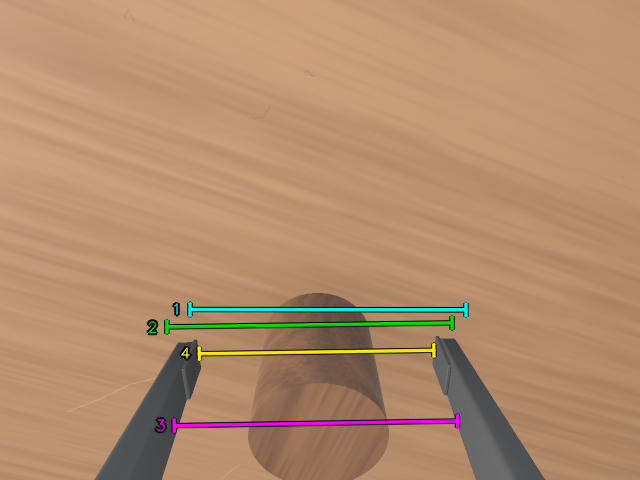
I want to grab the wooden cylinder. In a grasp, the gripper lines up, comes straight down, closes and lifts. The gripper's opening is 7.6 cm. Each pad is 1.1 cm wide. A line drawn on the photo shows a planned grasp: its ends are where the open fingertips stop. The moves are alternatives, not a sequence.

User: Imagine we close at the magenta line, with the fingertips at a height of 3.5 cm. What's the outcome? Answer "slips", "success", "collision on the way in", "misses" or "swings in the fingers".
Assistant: success

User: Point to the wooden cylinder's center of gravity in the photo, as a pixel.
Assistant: (317, 381)

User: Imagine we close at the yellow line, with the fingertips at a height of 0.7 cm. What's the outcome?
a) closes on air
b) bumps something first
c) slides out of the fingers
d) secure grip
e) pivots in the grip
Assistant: d
